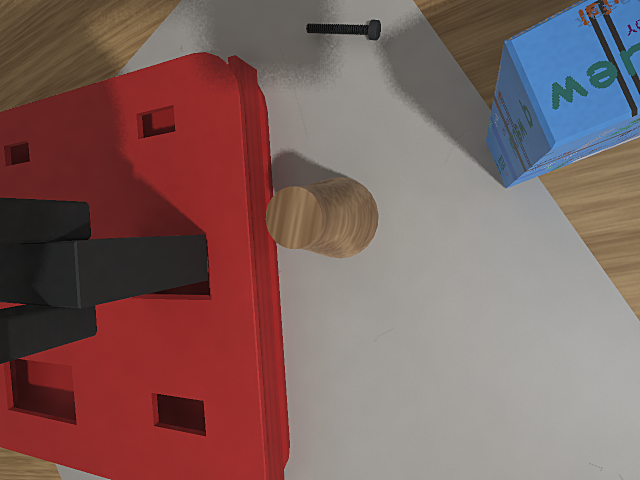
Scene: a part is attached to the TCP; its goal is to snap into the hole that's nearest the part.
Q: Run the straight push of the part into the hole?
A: No. Shift the part 4 mm toward the bottom of the picture and 3 mm to the far side. Then slide it straight in.
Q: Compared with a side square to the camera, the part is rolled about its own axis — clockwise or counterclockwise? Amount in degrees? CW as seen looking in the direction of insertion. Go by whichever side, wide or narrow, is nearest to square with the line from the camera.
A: Clockwise, 5°
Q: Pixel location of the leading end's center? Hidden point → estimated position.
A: (171, 257)
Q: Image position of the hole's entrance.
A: (166, 270)
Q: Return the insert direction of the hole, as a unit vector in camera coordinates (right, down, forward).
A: [0.38, -0.05, 0.92]
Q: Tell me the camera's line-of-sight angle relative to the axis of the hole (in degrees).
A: 46°
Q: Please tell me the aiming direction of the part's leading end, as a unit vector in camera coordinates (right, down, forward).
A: [0.39, -0.05, 0.92]
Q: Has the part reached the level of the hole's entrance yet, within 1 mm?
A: Yes
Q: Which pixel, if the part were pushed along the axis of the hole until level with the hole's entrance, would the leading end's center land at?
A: (172, 257)
